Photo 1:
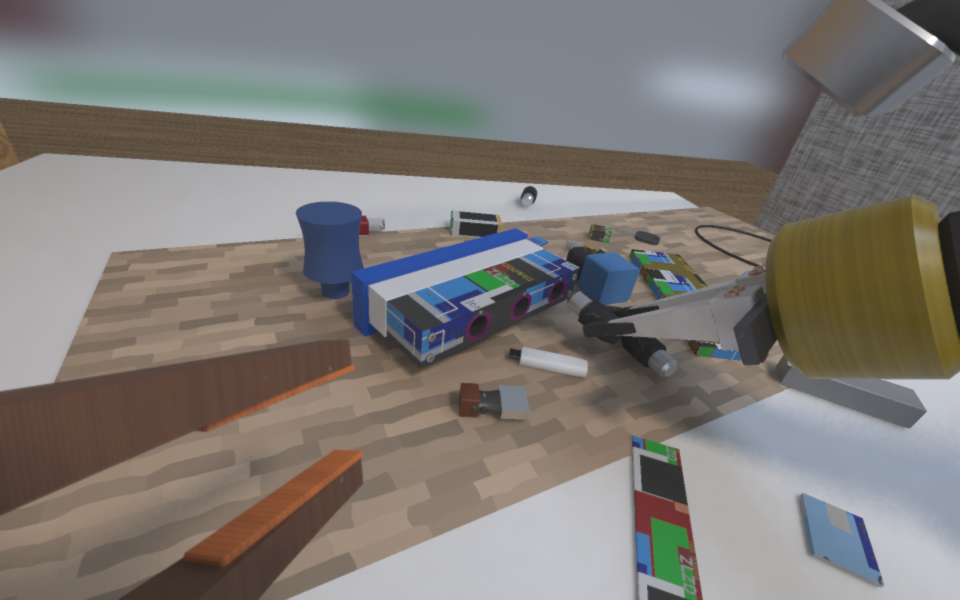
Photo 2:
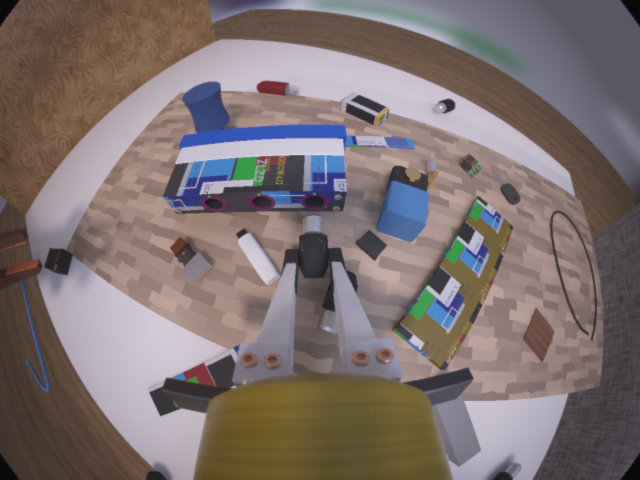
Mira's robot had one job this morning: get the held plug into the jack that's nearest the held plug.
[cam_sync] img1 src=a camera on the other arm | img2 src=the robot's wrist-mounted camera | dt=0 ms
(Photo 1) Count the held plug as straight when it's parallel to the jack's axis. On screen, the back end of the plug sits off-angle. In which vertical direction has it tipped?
Down

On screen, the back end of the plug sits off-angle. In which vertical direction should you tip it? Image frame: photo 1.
Up

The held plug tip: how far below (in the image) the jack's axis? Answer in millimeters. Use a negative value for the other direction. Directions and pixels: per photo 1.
-1

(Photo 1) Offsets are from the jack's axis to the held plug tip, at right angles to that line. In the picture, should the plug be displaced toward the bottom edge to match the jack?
Yes

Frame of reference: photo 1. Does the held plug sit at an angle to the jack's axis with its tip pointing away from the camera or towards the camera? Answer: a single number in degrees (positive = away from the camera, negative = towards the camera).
-7

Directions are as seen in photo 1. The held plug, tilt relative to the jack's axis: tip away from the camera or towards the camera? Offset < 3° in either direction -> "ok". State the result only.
Towards
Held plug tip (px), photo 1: (571, 297)
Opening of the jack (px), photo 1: (557, 291)
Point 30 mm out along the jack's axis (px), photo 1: (593, 311)
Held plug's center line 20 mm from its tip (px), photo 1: (594, 316)
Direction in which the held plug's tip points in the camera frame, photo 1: [-0.64, -0.62, 0.45]
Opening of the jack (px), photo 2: (314, 201)
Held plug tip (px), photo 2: (313, 216)
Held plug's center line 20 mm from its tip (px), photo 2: (313, 246)
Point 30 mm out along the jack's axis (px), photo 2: (314, 241)
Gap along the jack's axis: 13 mm
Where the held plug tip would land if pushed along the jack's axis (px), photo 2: (313, 200)
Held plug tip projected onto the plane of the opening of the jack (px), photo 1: (557, 289)
